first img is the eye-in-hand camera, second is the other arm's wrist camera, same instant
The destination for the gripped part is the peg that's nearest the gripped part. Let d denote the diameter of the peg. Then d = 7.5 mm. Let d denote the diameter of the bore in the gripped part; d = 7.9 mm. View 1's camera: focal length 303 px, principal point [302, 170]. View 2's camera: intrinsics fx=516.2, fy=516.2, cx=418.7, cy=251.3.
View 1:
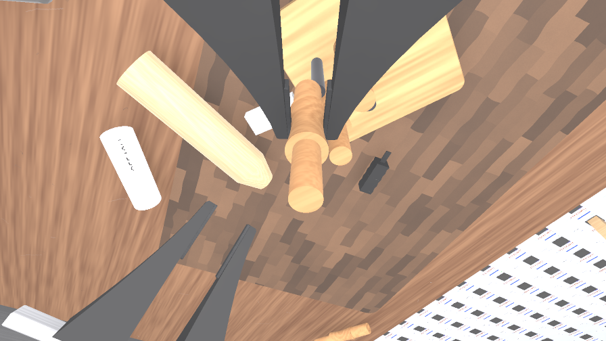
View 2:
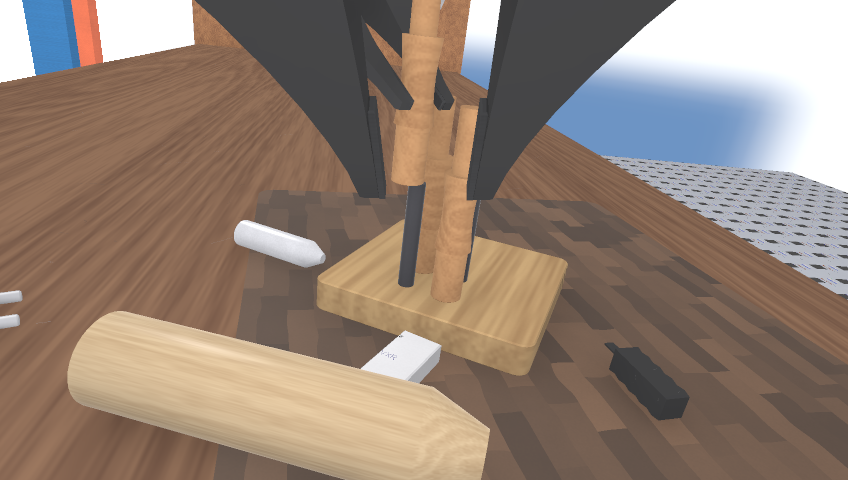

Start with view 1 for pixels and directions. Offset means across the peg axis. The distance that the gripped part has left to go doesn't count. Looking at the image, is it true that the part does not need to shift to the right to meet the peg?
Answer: No
